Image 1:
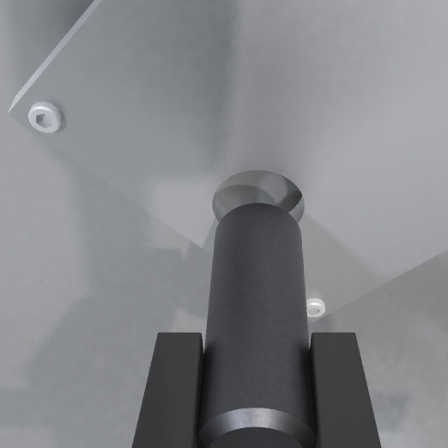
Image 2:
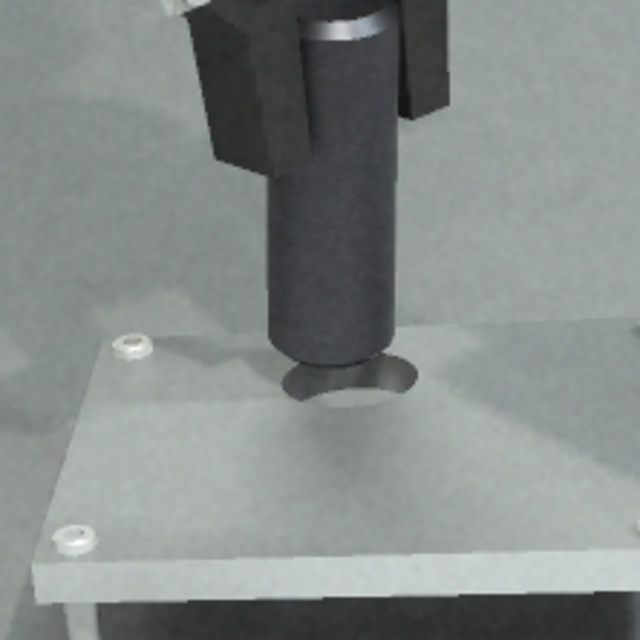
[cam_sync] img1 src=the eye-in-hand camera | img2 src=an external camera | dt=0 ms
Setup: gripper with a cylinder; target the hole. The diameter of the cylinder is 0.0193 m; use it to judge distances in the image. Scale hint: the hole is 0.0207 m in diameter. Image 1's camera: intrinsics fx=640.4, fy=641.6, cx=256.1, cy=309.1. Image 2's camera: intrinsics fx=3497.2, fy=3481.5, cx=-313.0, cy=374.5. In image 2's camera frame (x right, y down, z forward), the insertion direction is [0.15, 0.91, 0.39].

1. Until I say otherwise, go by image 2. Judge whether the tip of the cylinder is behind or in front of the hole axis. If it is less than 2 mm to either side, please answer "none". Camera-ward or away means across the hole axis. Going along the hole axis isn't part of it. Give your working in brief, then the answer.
Image 2: leading end at (330,343), hole at (349,379)
Image 1: leading end at (258,234), hole at (258,206)
Let g be the gap along the axis, d the offset away from image 2's camera, and s the offset to the right in image 2
s ≈ -2.4 mm
In image 2 it looks 5.7 mm out along the axis: 0.91 g + 0.41 d = 5.7
In image 1 it looks 0.2 mm across the axis (right is positive): -0.62 d - 0.79 s = 0.2
Solving: g = 5.0 mm, d = 2.7 mm
Answer: behind
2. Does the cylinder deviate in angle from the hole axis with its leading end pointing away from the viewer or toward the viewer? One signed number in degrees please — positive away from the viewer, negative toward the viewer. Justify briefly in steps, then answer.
Leading end at (330,343)
50 mm back along its center line: (332,51)
If it were straight, that would be at (304,38)
The difference has a component of 13.1 px toward the viewer
At about 2.19 px/mm, that's 13.1 / 2.19 = 6.0 mm
Its rear end leans asin(6.0 / 50) = 7° that way, so its leading end points away from the viewer
Answer: 7
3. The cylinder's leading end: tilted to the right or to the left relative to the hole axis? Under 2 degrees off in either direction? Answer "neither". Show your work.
Leading end at (330,343)
50 mm back along its center line: (332,51)
If it were straight, that would be at (304,38)
The difference has a component of 26.2 px to the right
At about 6.89 px/mm, that's 26.2 / 6.89 = 3.8 mm
Its rear end leans asin(3.8 / 50) = 4° that way, so its leading end points to the left
Answer: left
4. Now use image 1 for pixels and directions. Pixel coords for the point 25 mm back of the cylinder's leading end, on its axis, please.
(257,310)
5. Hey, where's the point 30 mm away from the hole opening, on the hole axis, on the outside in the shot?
(254,311)
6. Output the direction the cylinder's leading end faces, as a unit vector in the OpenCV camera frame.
[0.01, -0.68, 0.73]
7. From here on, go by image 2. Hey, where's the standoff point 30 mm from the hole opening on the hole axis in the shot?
(334,198)
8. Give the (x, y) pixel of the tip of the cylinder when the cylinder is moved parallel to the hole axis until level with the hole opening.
(333,373)
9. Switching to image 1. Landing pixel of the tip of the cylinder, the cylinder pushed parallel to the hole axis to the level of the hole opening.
(258,218)
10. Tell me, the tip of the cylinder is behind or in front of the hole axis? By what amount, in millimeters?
behind, 3.6 mm
